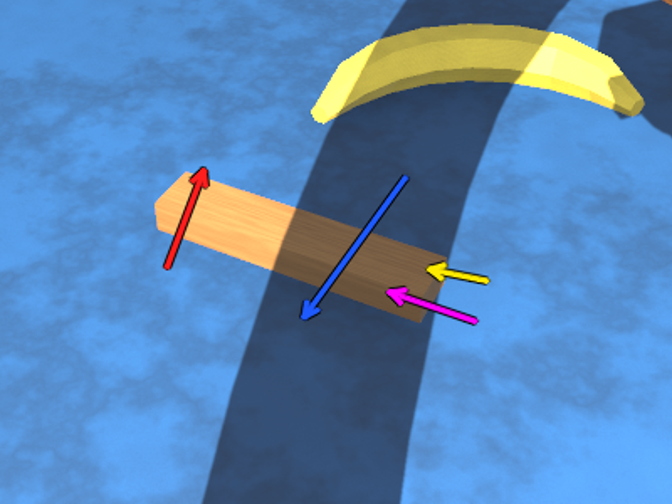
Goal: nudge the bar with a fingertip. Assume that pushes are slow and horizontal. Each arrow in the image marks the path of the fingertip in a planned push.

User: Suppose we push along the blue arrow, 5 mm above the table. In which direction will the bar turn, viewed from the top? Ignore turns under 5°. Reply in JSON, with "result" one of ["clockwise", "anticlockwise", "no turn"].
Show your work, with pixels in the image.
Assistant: The push goes from [405, 177] to [304, 317].
In the image, it goes mostly down.
The center of mass is at [295, 242].
The push's line passes right of the center of mass.
Pushing down, right of the center of mass, turns it clockwise.
Answer: {"result": "clockwise"}
